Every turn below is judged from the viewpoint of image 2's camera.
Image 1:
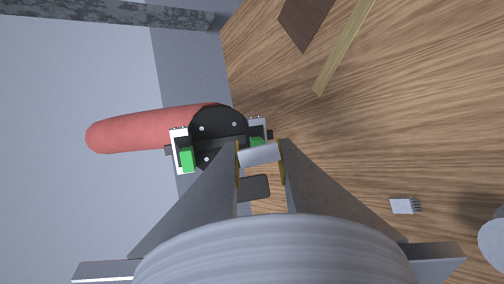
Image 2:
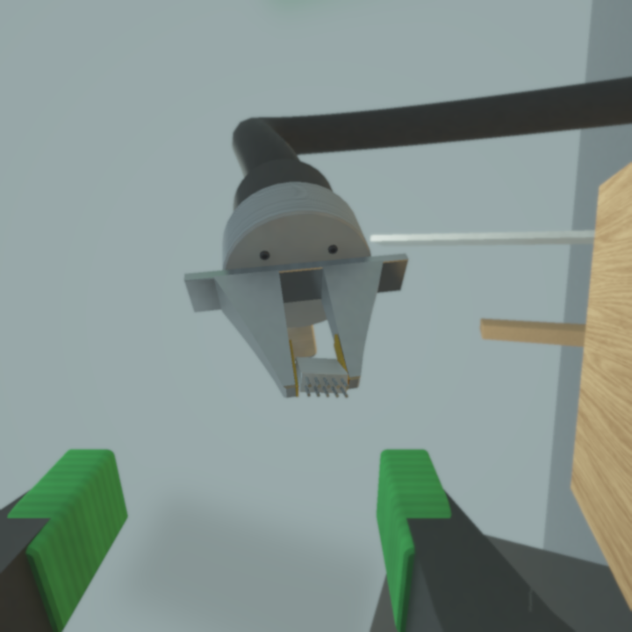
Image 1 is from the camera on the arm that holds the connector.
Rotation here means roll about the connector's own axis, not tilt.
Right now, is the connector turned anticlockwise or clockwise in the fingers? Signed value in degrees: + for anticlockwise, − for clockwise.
-10

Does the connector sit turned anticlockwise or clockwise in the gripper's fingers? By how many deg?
10° clockwise

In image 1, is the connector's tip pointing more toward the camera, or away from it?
Away
